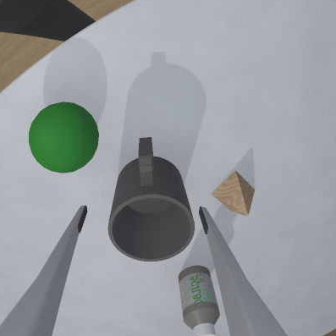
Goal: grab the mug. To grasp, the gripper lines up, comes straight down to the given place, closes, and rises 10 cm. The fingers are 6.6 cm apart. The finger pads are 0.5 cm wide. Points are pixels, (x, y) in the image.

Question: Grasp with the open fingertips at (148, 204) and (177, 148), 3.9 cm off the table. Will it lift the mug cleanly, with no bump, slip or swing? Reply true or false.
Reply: true
